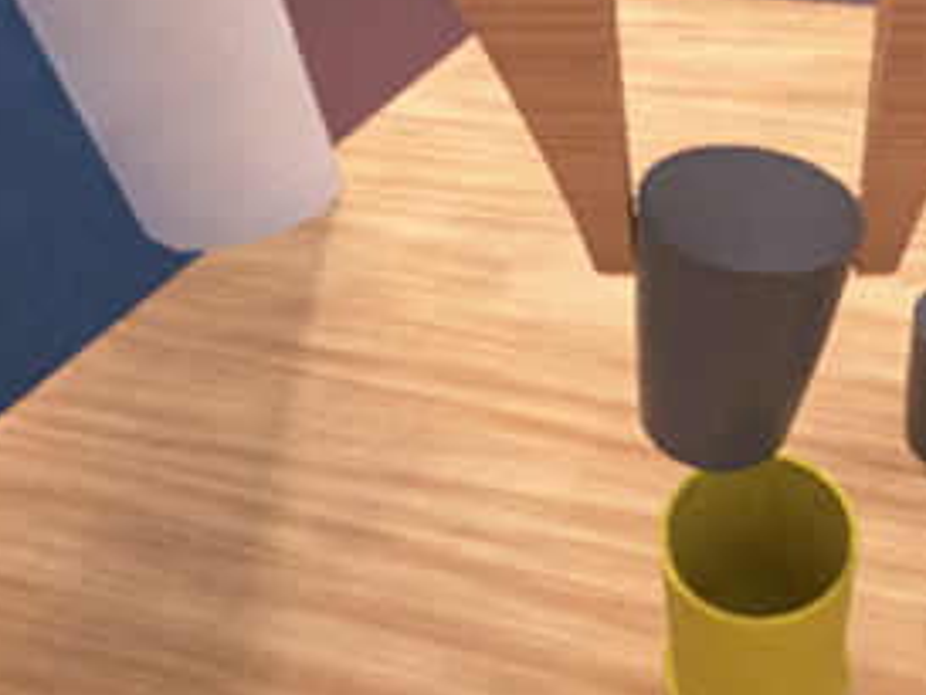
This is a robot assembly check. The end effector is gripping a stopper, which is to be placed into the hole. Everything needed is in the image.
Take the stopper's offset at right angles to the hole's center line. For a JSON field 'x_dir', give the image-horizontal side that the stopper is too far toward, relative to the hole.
left
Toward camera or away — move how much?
15.7 mm toward the camera.
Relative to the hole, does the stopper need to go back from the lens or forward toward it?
Forward toward the lens, 15.7 mm.
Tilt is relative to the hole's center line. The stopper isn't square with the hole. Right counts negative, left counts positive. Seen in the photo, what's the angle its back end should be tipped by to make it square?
8°
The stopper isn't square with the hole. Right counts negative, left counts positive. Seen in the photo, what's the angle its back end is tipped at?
-8°
